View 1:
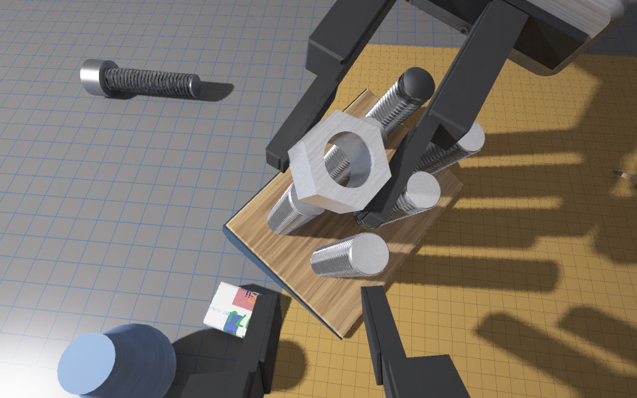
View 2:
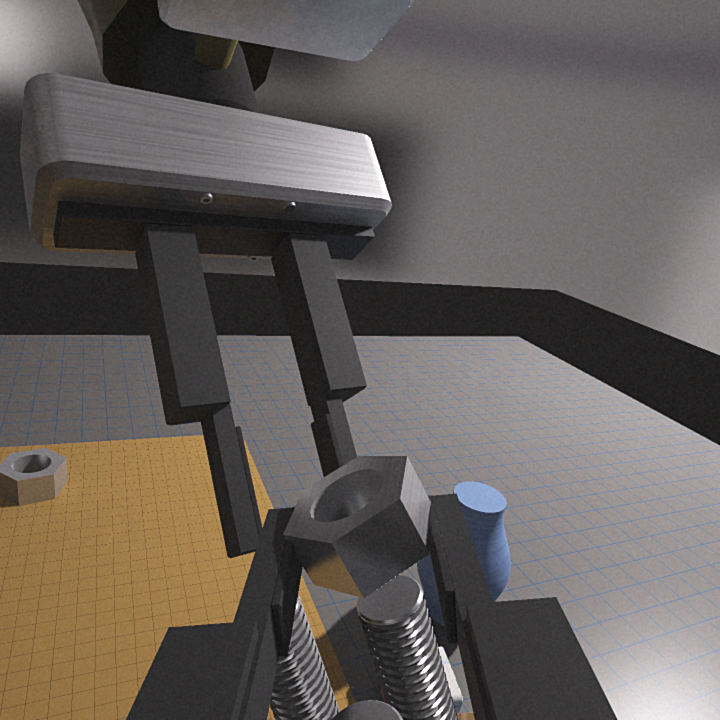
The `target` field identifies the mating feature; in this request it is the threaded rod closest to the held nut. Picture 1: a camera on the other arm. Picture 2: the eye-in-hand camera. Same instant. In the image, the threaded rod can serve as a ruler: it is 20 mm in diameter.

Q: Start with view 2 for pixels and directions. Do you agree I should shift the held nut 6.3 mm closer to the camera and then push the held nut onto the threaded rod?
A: No. That move goes the wrong way. Tilt the held nut's back end 11 degrees right, pivoting on its leading end. Shift the held nut 6.3 mm farther from the camera. Then push it straight on.
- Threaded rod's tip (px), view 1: [310, 194]
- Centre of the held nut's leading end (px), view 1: [328, 168]
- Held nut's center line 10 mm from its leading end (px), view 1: [340, 163]
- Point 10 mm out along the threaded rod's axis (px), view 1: [316, 189]
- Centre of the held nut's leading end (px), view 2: [375, 545]
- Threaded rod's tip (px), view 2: [388, 596]
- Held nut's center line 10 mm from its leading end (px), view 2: [358, 515]
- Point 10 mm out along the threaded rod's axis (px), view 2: [380, 567]
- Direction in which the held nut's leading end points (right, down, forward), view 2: [0.44, 0.85, 0.28]
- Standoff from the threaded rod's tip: 21.2 mm
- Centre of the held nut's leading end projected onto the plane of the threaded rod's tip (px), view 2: [394, 610]
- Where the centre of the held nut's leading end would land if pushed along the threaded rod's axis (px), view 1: [315, 181]
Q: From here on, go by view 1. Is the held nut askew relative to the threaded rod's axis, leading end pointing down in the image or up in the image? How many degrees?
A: 4 degrees up
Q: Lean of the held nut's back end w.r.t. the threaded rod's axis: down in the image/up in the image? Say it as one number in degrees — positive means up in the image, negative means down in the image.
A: -4
